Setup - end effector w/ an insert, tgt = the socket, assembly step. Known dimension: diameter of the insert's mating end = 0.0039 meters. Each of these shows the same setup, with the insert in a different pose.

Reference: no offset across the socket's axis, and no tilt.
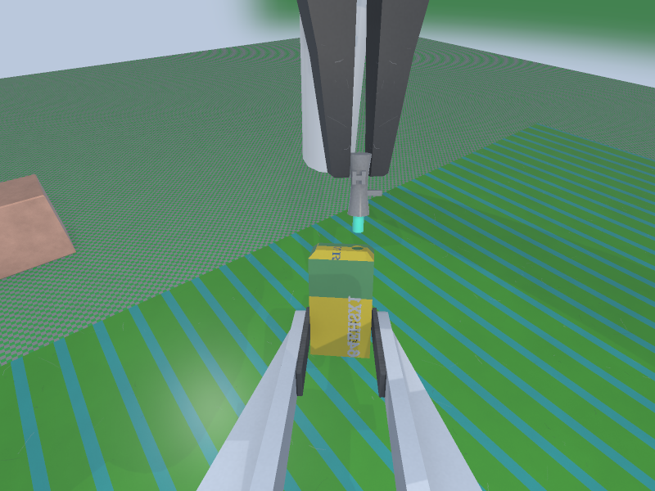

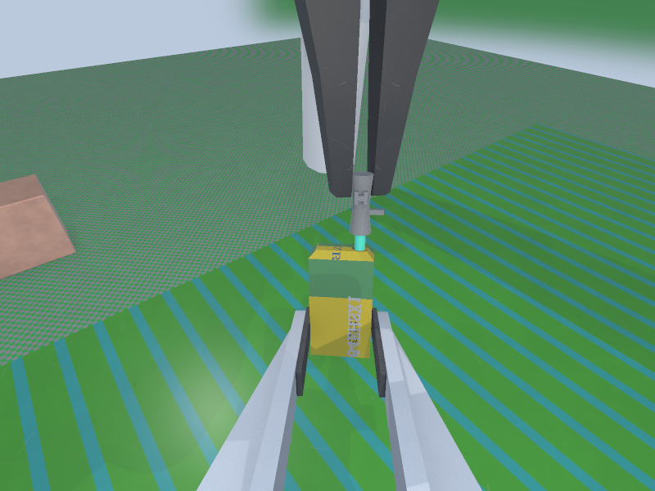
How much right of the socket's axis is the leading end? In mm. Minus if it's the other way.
0.8
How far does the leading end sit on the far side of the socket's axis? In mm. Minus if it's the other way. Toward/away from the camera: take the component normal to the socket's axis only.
-1.7
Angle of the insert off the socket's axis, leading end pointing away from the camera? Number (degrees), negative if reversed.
1
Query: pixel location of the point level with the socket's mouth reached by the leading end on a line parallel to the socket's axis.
(359, 249)

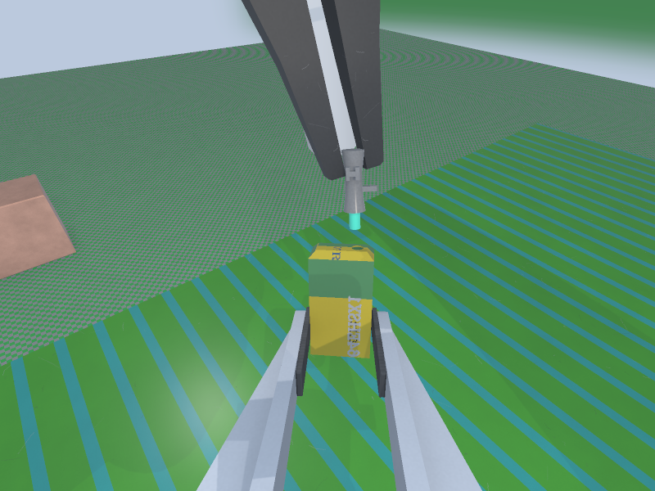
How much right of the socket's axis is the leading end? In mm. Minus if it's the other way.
-1.1
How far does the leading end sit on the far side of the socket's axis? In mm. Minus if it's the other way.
-0.9
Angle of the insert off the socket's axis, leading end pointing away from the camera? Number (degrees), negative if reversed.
0
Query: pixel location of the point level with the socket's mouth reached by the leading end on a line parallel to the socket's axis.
(354, 248)

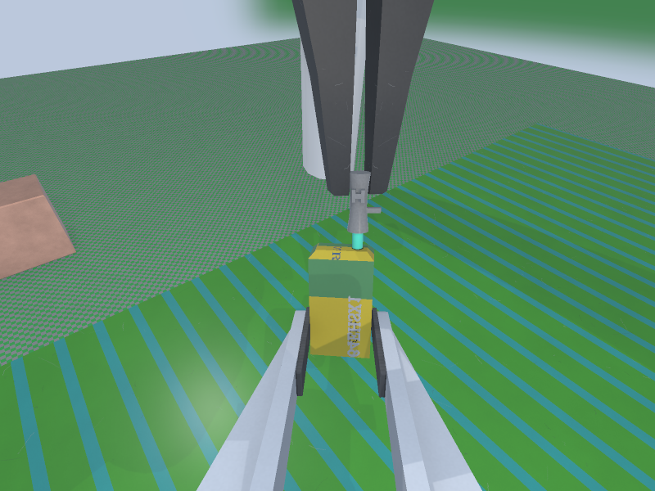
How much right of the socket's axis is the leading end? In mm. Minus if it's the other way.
-0.1
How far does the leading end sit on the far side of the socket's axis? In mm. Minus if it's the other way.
0.0
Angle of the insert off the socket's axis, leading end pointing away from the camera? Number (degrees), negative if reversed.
0
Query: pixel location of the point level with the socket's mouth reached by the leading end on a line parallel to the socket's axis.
(357, 247)

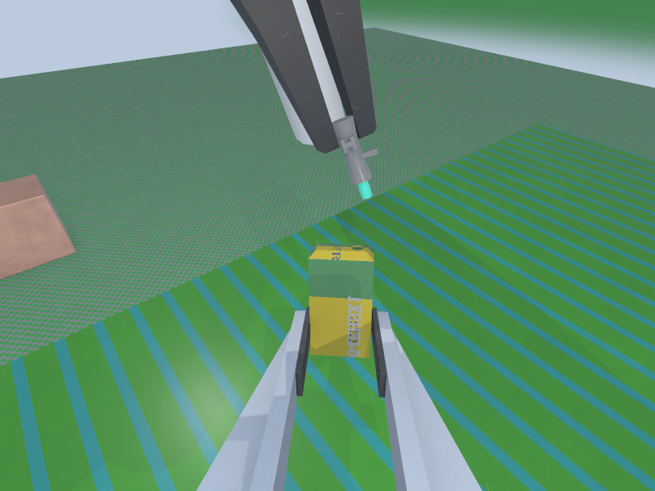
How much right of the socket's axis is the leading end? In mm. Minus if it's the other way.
2.8
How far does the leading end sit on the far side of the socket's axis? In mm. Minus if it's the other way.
0.9
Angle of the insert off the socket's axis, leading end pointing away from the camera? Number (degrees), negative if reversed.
7
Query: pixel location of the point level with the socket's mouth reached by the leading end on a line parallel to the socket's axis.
(365, 247)

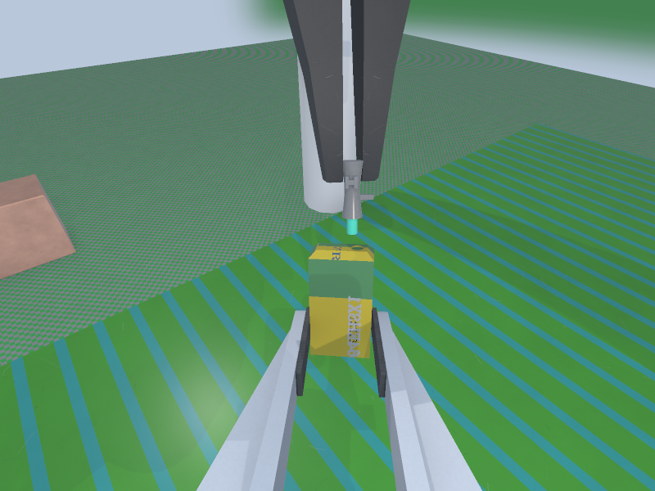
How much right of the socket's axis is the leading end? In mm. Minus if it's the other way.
-2.1
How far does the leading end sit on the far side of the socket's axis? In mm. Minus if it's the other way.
7.3
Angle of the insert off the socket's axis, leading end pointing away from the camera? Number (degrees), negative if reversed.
-3
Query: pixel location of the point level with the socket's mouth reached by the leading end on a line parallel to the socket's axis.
(351, 240)
